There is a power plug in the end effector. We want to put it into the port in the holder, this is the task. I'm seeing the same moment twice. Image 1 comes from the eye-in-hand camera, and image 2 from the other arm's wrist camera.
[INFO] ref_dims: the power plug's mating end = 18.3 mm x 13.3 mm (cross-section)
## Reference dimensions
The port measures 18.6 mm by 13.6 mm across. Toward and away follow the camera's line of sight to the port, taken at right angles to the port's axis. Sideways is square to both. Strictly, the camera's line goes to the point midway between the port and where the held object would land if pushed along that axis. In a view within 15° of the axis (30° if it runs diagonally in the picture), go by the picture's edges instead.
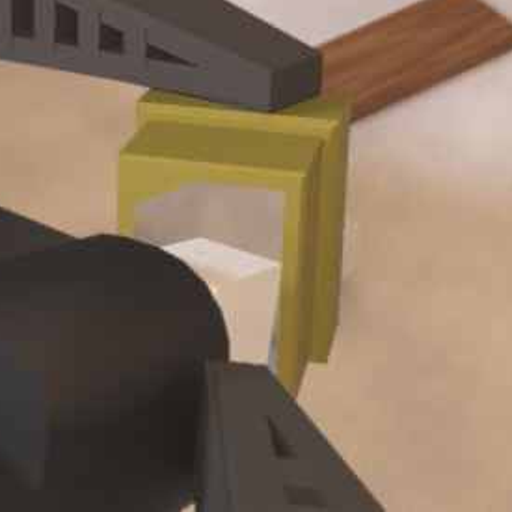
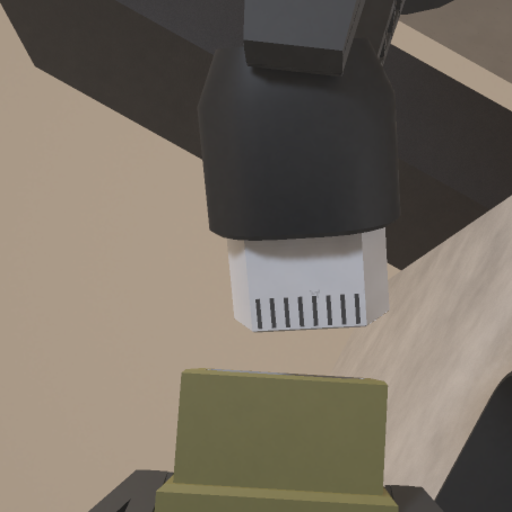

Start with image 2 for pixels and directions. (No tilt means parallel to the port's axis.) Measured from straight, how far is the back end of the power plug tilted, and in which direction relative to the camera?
20°, toward the camera
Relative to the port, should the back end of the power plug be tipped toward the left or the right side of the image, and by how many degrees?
Toward the right side, 7 degrees
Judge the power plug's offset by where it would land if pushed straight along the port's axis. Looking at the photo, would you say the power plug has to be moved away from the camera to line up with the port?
No
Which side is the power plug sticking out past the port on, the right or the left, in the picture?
right
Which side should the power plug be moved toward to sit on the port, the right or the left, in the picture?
left
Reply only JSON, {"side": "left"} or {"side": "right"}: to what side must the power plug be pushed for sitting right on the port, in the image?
{"side": "left"}
